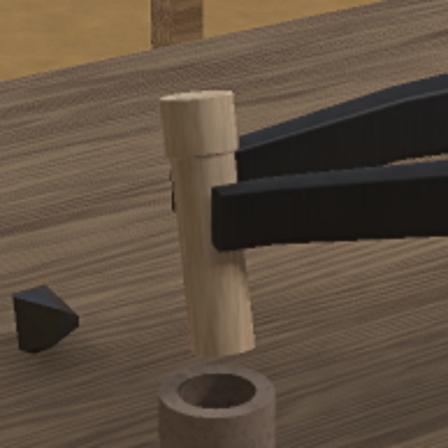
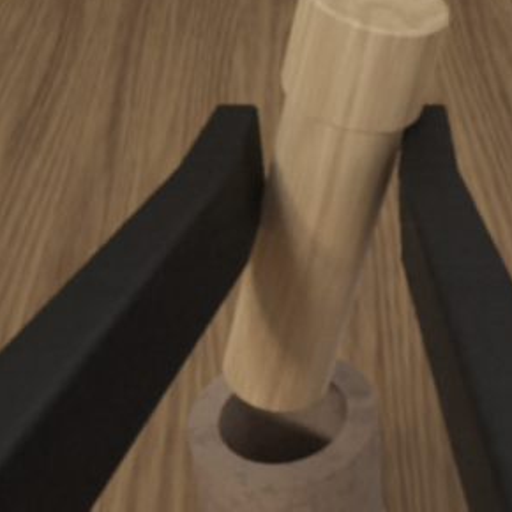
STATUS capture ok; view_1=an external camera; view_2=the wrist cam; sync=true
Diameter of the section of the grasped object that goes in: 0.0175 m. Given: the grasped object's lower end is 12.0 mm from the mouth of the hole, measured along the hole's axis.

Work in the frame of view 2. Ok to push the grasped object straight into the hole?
Not yet. Swing the grasped object's rear end 15.4° left and 4.6° farther from the camera, pivoting on its tip. Shift the grasped object 2.1 mm farther from the camera. Then slide it straight in.
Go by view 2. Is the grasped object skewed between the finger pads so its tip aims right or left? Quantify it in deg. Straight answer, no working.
16.1° left
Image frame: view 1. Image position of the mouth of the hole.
(216, 390)
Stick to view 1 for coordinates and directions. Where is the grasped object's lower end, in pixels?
(223, 349)
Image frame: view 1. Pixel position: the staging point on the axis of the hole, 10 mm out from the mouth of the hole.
(216, 358)
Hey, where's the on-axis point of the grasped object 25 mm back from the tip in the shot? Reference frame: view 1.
(213, 259)
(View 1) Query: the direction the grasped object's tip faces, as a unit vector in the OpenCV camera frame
[0.10, 0.98, 0.14]
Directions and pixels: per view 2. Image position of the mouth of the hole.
(283, 414)
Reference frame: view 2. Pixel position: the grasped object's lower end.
(277, 370)
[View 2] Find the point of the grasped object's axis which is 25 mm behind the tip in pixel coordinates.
(308, 253)
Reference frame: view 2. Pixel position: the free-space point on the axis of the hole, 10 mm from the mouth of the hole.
(278, 370)
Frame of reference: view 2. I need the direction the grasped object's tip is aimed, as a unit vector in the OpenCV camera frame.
[-0.28, 0.83, 0.48]
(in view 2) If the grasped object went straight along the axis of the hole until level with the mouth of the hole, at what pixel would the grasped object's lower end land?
(283, 424)
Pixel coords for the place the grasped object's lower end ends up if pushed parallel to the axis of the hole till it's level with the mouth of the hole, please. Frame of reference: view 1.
(223, 388)
